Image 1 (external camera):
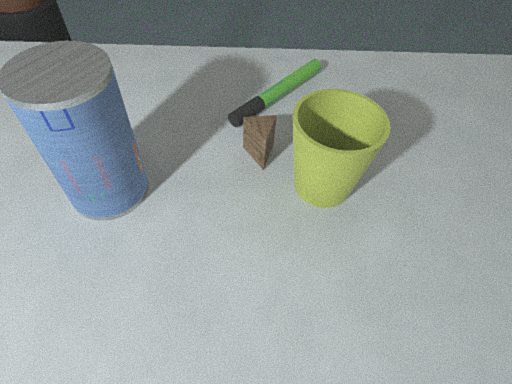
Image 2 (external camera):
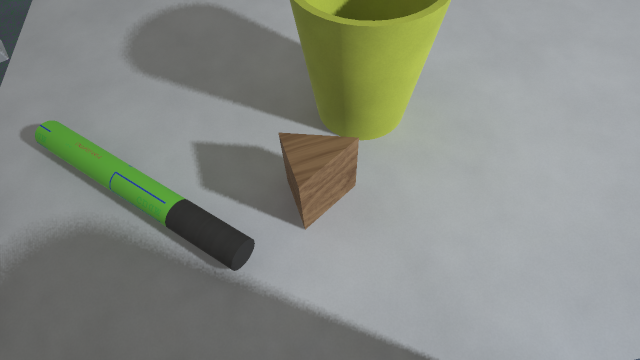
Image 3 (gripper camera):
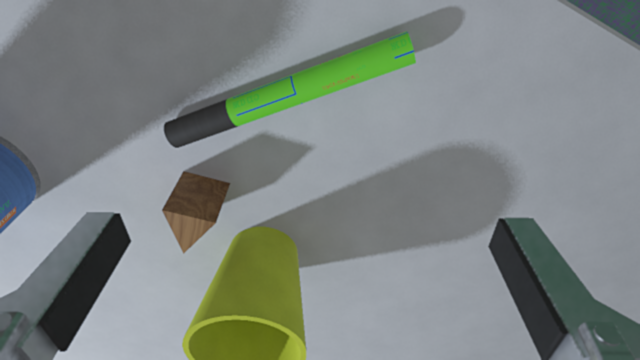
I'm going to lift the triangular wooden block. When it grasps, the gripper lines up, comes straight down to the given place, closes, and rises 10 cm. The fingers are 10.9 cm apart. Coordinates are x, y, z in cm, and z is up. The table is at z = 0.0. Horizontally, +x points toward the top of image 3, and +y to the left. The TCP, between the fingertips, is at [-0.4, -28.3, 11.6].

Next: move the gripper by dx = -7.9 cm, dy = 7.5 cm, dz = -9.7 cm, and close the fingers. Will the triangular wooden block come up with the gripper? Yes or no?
Yes

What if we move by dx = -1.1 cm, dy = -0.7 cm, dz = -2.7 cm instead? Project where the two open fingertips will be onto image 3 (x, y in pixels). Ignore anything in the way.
[184, 198] and [477, 202]

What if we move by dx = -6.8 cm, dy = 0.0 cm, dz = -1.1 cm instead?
[185, 326] and [440, 331]

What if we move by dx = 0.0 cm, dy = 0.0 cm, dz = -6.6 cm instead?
[191, 124] and [439, 126]

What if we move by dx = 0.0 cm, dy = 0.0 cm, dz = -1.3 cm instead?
[144, 199] and [478, 203]

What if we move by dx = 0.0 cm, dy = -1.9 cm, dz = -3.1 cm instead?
[214, 168] and [514, 172]

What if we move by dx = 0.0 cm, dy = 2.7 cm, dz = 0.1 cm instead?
[36, 228] and [402, 233]

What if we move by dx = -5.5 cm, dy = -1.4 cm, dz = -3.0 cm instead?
[223, 271] and [465, 275]
